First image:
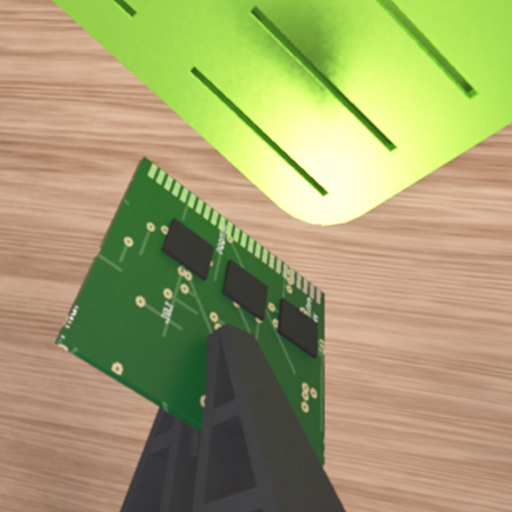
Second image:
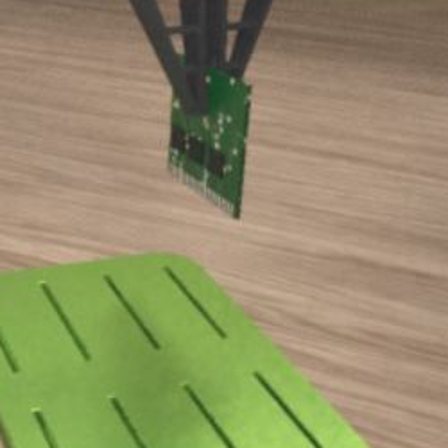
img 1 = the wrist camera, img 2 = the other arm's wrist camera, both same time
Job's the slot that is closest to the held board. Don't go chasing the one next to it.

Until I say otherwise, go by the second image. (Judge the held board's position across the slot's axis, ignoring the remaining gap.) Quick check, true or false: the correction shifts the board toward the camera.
True

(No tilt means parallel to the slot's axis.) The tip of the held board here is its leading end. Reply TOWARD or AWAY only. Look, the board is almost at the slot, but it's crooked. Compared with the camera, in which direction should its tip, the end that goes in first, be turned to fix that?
AWAY

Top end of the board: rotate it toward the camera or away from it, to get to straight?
Toward

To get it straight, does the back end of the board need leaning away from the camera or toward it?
Toward the camera
